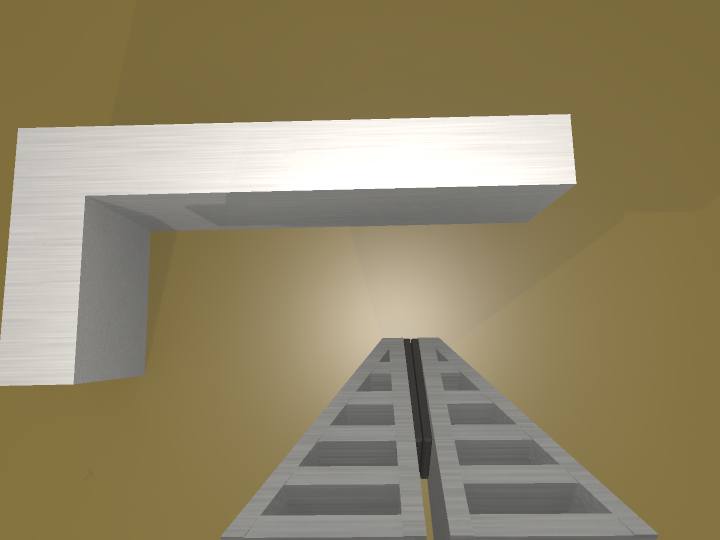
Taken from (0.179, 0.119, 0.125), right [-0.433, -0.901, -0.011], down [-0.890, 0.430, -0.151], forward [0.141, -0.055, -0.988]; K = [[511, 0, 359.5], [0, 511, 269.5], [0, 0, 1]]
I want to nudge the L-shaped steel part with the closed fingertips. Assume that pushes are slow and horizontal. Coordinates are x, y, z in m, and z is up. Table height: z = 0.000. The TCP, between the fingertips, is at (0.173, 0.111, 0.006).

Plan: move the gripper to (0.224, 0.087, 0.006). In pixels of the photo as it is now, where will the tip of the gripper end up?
(403, 125)

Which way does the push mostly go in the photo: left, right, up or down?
up

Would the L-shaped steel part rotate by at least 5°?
Yes
